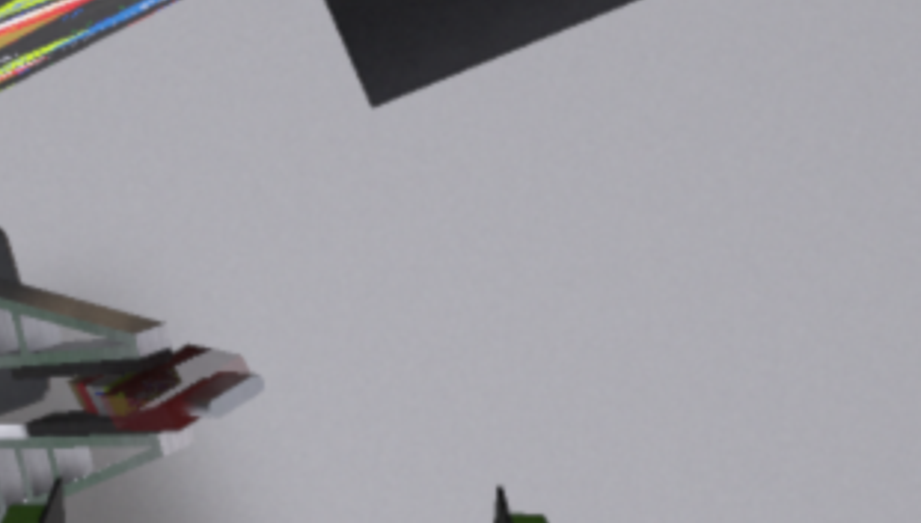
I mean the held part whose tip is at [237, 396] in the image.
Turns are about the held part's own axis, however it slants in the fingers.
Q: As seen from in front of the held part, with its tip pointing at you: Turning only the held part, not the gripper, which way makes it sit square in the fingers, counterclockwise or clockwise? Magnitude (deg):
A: 14° clockwise
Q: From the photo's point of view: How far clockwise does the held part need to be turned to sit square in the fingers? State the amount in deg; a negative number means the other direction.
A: 14
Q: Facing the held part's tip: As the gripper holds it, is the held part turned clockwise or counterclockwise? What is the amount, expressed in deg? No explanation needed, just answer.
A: 14° counterclockwise
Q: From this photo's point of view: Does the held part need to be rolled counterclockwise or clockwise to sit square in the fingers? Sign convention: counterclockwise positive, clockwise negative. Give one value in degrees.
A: -14
